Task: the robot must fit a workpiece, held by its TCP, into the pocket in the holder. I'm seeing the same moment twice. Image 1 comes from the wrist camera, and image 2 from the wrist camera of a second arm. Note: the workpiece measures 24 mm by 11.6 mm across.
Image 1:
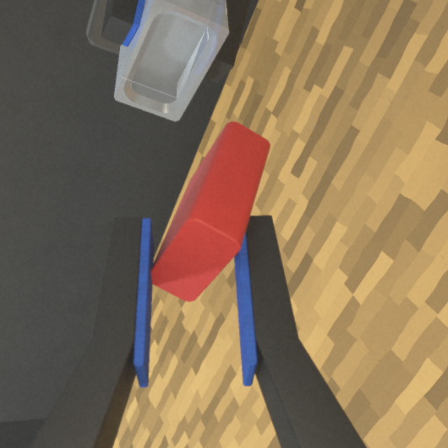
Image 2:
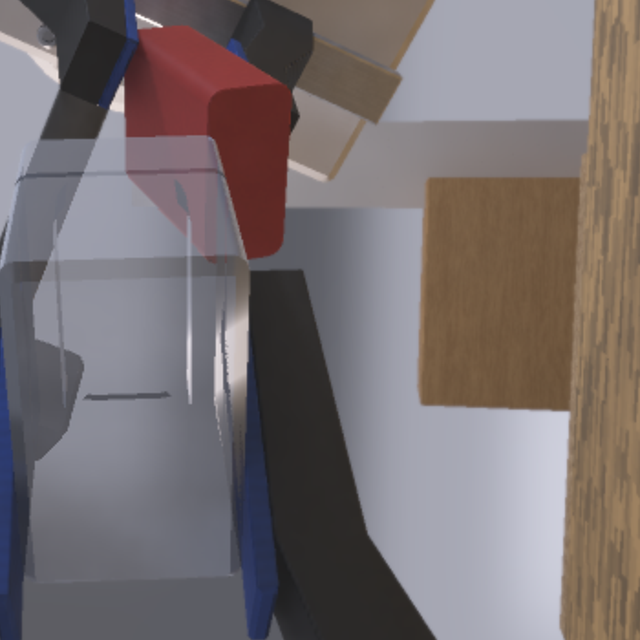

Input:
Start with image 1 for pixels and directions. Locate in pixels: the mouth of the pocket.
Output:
(168, 66)

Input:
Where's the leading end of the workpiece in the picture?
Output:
(227, 165)

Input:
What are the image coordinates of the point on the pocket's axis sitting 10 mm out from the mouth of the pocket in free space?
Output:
(167, 90)

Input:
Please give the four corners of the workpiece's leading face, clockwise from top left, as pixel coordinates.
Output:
(230, 117), (274, 143), (225, 206), (186, 184)

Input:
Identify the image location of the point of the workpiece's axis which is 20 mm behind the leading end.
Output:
(207, 219)

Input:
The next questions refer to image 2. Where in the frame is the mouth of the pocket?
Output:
(123, 282)

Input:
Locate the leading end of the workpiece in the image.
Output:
(247, 177)

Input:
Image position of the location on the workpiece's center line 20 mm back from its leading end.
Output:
(191, 130)

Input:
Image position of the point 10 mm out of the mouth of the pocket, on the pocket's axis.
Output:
(122, 244)

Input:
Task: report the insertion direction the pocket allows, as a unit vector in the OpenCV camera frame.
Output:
[0.02, 0.47, -0.88]

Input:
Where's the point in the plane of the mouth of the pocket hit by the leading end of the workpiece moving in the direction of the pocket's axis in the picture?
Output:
(277, 271)

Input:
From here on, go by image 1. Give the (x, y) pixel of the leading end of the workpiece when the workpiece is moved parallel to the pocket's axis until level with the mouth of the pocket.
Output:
(222, 90)

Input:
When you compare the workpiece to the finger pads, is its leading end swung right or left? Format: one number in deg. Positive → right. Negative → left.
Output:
16

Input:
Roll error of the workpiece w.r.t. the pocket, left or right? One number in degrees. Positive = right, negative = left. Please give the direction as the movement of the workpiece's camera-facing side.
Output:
-1

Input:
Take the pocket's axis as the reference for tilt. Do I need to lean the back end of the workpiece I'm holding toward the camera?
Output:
No.

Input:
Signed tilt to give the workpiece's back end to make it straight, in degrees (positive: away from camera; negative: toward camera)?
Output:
+8°

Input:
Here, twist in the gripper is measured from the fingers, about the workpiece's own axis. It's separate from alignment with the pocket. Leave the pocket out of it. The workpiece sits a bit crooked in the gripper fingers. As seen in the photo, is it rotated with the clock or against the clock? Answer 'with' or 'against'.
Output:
with

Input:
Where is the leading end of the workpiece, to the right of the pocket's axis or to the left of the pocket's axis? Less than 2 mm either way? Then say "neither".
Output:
Right

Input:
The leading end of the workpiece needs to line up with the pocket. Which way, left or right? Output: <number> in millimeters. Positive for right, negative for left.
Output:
-14.5

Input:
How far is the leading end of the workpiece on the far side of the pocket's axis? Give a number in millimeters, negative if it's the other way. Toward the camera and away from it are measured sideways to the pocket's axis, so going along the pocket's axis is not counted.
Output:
8.1

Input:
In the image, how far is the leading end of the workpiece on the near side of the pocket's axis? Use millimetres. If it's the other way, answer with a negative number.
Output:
-8.1

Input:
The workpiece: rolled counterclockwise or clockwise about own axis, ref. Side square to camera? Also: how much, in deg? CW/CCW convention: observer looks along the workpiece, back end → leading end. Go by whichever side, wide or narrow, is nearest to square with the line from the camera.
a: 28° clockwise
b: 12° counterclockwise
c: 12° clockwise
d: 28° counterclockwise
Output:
c

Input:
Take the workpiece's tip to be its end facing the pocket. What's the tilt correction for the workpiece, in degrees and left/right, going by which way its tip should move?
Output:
16° left

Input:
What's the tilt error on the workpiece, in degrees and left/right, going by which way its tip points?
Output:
16° right
